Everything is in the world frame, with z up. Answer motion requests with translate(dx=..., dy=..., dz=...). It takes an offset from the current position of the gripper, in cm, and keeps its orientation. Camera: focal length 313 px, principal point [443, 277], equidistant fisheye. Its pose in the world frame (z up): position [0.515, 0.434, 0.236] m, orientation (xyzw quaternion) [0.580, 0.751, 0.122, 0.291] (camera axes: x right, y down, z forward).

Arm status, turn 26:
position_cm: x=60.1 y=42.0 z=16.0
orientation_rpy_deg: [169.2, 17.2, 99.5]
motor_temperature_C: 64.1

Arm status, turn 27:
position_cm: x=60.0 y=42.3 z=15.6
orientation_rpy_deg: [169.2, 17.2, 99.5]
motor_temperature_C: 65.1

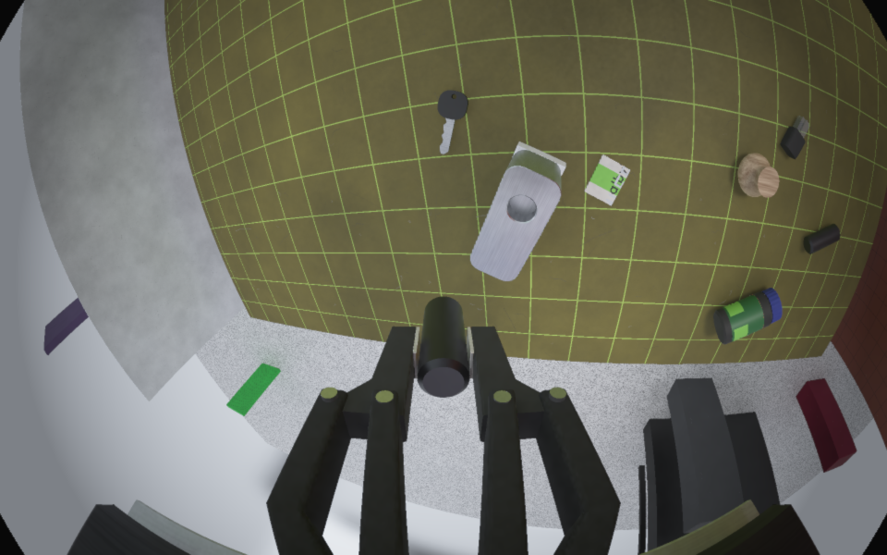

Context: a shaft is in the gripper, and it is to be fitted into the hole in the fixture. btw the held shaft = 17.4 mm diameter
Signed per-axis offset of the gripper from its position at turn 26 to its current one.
x=-0.1 y=0.3 z=-0.4
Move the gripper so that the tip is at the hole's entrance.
translate(dx=-2.7, dy=2.1, dz=-8.4)
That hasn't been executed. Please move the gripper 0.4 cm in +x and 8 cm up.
translate(dx=0.4, dy=0.0, dz=8.0)
